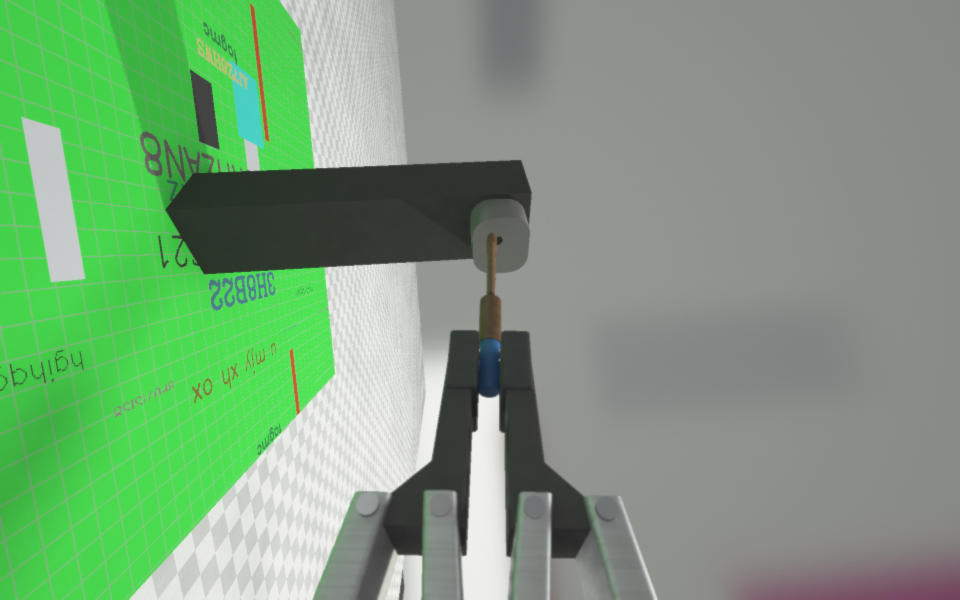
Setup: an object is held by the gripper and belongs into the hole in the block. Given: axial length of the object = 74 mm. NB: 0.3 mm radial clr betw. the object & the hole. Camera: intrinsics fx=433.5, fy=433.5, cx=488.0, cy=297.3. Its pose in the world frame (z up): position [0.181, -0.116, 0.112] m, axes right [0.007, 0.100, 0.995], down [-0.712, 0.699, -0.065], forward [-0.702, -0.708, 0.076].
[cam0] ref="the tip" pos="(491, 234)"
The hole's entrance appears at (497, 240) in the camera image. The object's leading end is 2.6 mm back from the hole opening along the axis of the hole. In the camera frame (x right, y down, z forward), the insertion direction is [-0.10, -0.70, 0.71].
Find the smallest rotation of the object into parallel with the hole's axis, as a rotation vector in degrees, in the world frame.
[7, 0, -1]

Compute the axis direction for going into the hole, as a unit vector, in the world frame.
[0.00, -1.00, 0.00]

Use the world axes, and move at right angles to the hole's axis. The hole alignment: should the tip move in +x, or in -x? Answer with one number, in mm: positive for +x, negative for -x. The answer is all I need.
-5

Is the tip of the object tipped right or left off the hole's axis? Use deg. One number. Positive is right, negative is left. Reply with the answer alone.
7

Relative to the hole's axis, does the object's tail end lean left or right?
Left

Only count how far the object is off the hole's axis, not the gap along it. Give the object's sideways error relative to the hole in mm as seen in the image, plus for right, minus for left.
-2 mm

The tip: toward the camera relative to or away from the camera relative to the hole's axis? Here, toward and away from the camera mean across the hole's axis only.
Toward

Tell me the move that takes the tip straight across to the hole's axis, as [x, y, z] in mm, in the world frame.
[-5.2, 0.0, 2.8]

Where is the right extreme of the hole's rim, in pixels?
(502, 239)

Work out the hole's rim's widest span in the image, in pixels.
10 px

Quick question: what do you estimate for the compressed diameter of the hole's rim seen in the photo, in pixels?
8 px

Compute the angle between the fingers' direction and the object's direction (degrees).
0 degrees

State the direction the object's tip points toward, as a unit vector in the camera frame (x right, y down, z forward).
[0.01, -0.71, 0.70]

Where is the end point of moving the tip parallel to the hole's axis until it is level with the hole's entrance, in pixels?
(490, 230)
